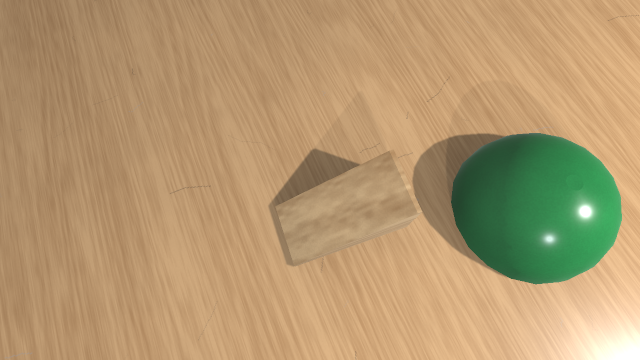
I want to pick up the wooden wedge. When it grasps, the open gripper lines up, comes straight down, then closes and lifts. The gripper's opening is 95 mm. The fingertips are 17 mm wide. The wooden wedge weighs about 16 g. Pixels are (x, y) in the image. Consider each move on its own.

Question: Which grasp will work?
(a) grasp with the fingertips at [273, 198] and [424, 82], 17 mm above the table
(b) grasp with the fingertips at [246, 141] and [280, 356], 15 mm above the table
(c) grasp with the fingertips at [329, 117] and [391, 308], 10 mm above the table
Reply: (c)
